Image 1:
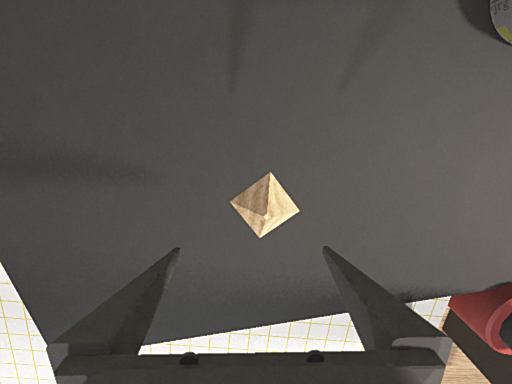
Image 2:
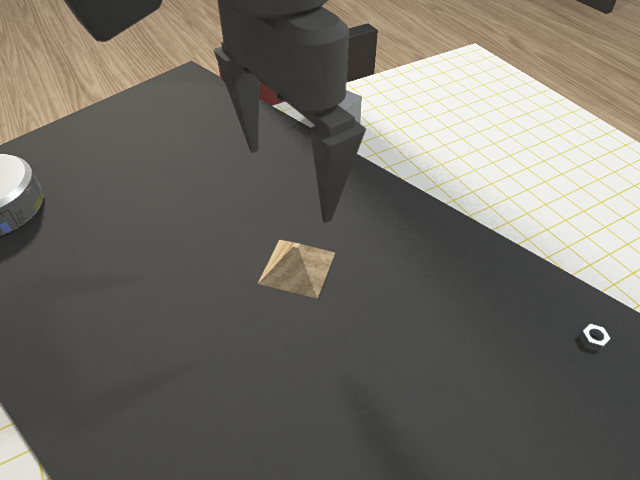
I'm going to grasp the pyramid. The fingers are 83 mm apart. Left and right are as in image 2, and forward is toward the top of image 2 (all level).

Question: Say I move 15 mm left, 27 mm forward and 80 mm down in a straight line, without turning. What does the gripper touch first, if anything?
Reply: Nothing
